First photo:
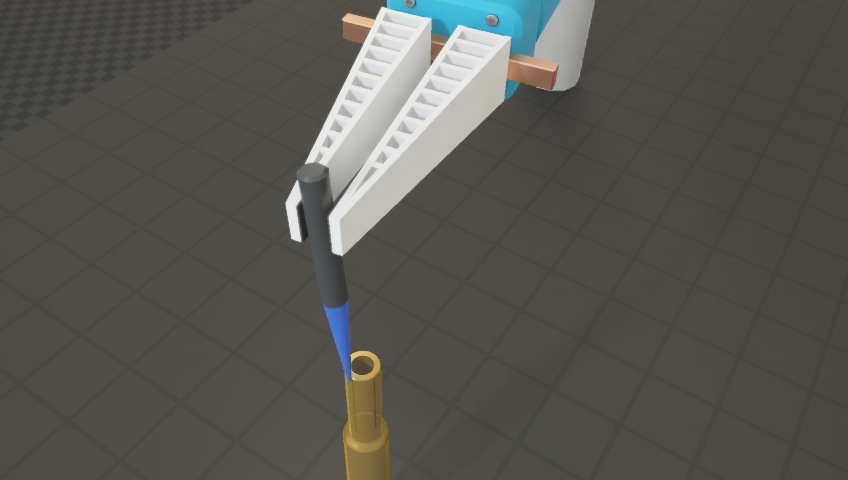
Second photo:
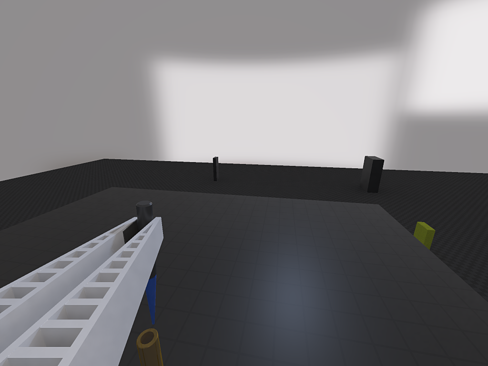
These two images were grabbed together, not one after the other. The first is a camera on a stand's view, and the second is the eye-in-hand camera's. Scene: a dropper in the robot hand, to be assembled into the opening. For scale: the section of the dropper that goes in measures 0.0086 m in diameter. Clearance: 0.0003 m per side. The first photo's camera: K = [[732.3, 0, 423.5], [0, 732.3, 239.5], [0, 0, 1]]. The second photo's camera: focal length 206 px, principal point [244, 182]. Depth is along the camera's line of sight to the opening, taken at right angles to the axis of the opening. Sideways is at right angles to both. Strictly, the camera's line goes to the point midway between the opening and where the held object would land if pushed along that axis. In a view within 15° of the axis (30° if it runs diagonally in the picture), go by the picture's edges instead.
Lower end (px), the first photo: [349, 379]
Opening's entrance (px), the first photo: [362, 365]
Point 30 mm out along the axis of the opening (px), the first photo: [359, 316]
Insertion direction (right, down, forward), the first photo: [-0.03, 0.71, 0.71]
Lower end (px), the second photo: [153, 323]
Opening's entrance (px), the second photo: [147, 337]
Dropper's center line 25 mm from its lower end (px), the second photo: [151, 298]
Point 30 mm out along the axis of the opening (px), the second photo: [141, 305]
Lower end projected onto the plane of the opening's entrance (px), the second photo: [153, 325]
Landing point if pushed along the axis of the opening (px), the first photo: [349, 382]

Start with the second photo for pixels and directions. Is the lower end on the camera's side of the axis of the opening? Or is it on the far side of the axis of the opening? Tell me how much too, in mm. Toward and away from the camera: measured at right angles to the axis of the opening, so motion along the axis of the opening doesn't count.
7 mm to the far side

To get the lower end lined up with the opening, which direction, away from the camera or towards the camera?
Towards

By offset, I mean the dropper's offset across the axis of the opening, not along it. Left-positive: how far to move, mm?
6 mm

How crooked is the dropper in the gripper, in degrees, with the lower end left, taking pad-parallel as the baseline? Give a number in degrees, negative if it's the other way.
4

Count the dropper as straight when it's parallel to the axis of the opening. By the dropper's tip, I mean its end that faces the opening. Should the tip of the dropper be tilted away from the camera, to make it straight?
No

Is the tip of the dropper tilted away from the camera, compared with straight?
Yes
